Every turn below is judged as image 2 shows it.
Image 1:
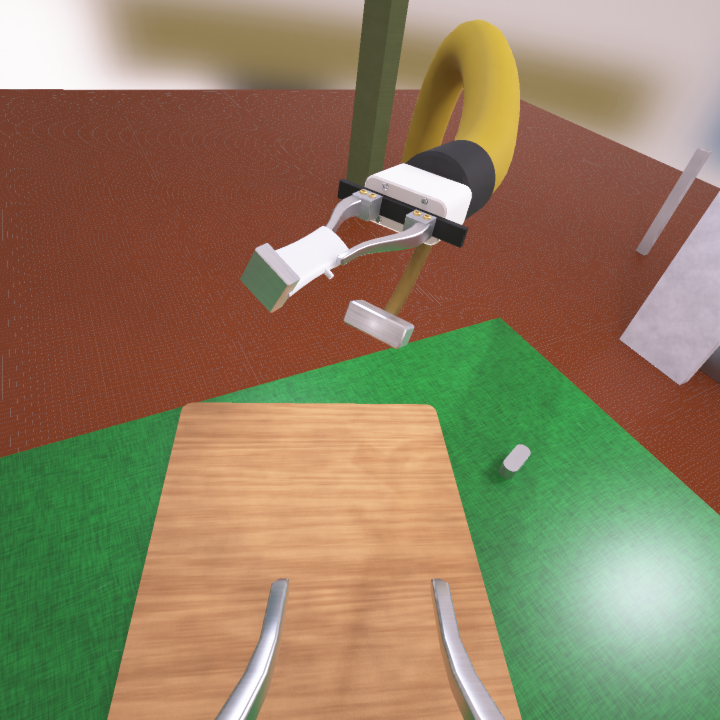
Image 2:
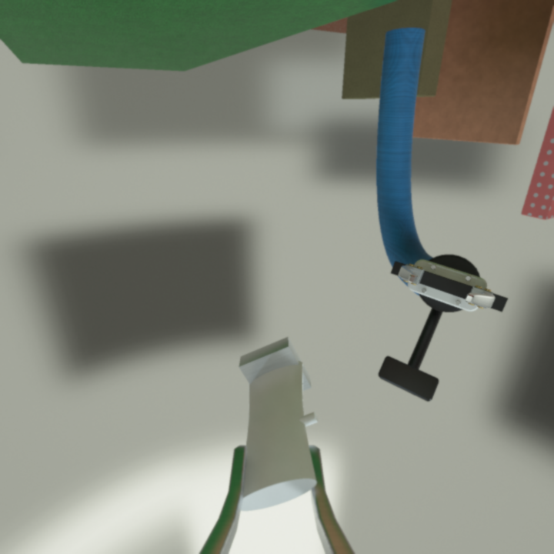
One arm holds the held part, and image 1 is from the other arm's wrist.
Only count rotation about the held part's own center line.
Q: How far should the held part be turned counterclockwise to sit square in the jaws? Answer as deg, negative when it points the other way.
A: -26

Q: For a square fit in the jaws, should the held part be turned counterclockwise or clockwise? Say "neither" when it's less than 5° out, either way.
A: clockwise
